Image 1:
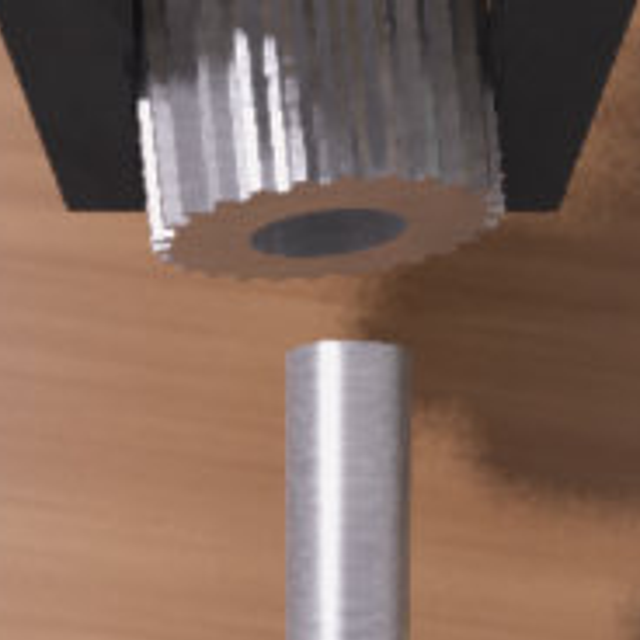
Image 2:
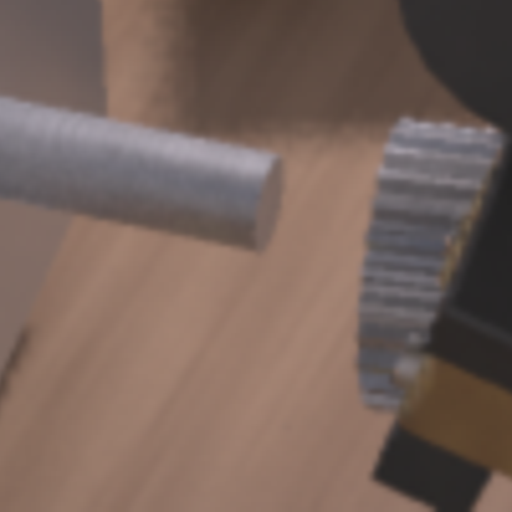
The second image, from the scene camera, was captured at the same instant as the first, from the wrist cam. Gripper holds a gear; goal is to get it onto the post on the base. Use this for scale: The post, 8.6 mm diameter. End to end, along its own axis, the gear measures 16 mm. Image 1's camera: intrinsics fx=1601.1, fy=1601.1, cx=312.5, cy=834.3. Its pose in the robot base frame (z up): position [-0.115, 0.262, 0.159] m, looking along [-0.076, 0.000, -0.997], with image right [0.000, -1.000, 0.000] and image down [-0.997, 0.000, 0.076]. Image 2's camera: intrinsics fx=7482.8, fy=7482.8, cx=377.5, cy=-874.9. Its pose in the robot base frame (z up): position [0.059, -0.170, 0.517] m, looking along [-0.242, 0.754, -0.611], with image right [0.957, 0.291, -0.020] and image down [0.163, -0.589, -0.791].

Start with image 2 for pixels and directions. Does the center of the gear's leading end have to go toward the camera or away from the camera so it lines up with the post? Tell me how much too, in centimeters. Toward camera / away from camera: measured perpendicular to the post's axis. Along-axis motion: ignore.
Toward, 0.54 cm

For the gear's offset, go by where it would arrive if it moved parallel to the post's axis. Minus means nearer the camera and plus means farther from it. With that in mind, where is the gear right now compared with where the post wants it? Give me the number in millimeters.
+5.4 mm

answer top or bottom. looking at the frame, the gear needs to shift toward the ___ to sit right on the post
top

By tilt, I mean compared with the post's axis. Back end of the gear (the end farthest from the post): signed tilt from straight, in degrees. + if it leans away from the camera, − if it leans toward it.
3°

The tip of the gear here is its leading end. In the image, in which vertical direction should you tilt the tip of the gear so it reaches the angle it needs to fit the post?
Up

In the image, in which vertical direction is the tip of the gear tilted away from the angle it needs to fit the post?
Down
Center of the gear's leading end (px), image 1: (328, 234)
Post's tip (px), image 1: (348, 356)
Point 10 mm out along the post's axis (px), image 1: (348, 204)
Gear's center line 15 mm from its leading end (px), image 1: (307, 15)
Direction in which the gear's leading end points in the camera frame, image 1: [0.10, 0.99, 0.09]
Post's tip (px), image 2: (269, 203)
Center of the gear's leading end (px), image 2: (384, 265)
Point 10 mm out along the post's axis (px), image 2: (380, 226)
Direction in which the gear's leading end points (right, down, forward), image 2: [-0.98, -0.10, 0.17]
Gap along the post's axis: 0.98 cm
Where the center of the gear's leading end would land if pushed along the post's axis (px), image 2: (276, 242)
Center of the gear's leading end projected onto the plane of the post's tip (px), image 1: (328, 375)
